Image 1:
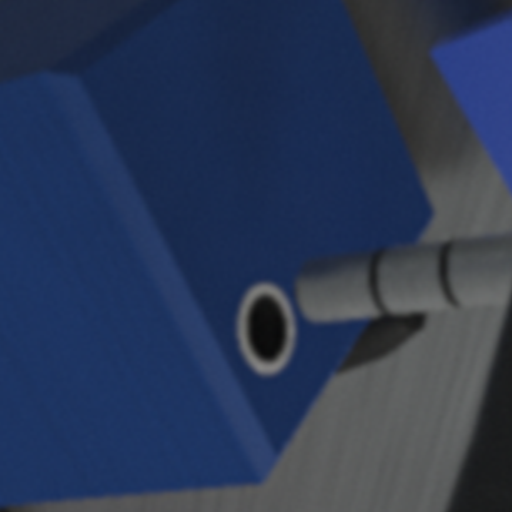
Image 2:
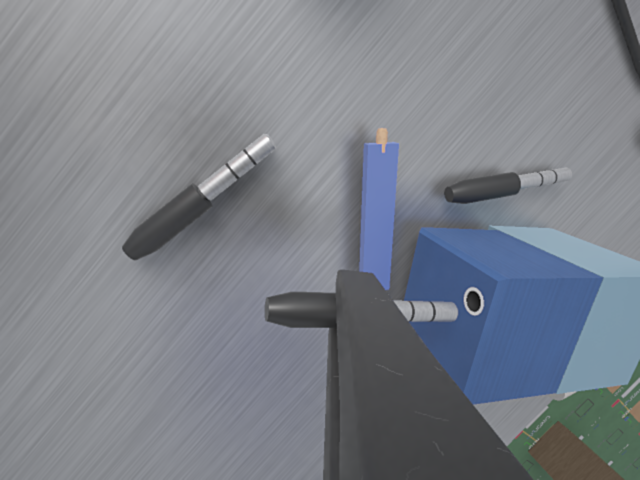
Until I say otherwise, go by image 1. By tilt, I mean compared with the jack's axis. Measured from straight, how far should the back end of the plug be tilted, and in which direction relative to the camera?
2°, toward the camera
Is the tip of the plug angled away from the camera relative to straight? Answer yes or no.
no
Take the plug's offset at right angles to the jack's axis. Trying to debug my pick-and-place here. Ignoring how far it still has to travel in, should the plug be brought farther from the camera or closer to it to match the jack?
Farther
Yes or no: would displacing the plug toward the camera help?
No
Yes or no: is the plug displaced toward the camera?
Yes
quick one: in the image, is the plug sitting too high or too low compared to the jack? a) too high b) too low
a
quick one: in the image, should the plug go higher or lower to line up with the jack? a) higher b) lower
b
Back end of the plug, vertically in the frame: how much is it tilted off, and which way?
2°, down
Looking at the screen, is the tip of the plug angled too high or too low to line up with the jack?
Too high
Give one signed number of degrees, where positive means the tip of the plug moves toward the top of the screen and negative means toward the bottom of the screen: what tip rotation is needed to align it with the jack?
-2
